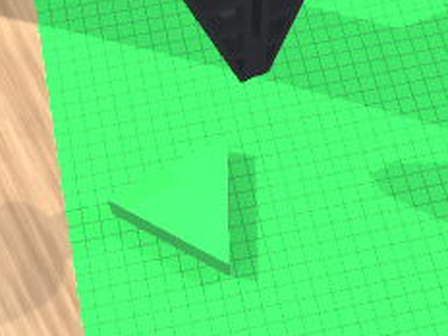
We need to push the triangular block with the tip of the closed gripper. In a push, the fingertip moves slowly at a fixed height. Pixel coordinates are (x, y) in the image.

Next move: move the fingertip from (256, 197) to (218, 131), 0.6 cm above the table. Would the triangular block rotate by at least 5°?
Yes.

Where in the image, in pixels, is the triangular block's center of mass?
(188, 205)

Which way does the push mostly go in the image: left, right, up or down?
up
